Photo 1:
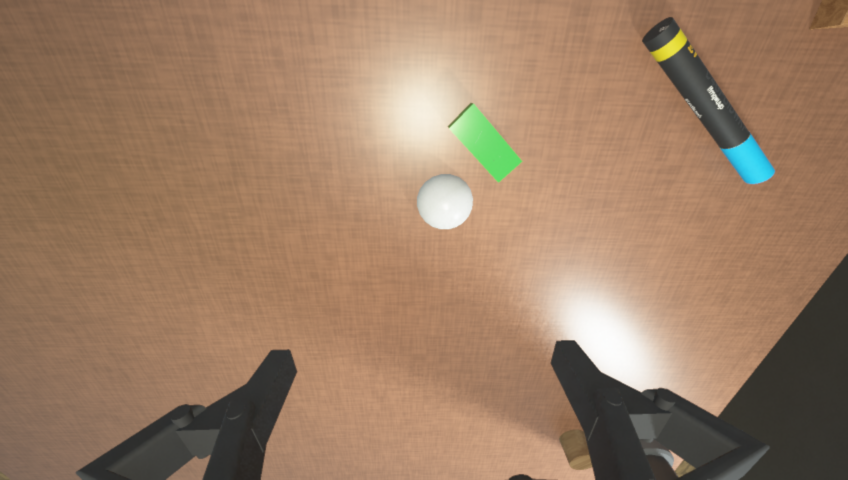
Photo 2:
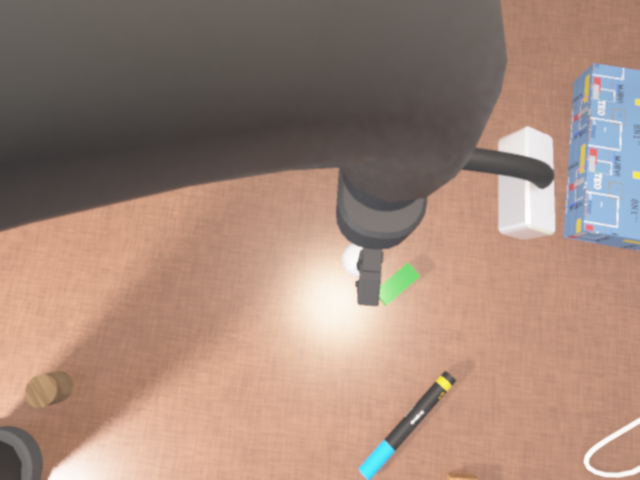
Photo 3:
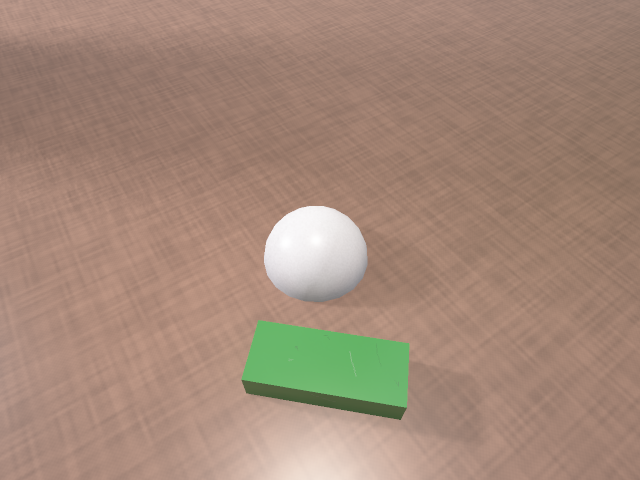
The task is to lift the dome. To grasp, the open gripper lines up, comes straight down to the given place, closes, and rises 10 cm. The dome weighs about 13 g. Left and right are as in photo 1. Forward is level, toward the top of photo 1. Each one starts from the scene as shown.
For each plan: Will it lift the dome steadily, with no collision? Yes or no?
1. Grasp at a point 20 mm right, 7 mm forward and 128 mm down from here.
No
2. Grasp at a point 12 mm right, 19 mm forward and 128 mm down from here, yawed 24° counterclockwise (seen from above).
No
